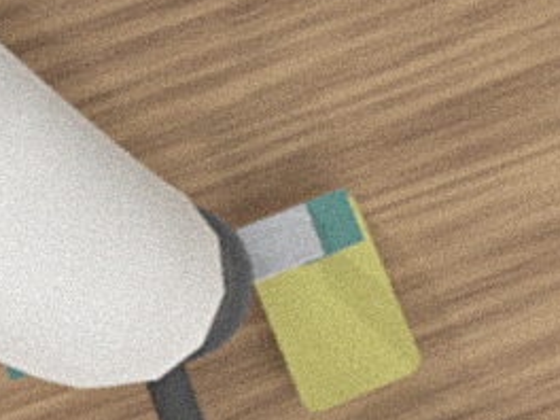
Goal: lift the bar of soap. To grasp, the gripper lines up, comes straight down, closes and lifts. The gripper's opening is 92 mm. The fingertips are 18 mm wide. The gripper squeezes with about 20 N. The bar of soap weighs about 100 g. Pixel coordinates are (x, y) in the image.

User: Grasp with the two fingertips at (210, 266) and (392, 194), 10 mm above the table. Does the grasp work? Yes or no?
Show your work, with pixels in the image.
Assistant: Way in: clear.
The fingers overlap it by 16 mm from their tips.
Width at the pads: 56 mm
Once gripped, the pads press on it head-on.
Weight: about 100 g
Center of mass: (331, 301), 38 mm horizontally from the middle of where it's gripped
The pads can hold that.
Answer: Yes
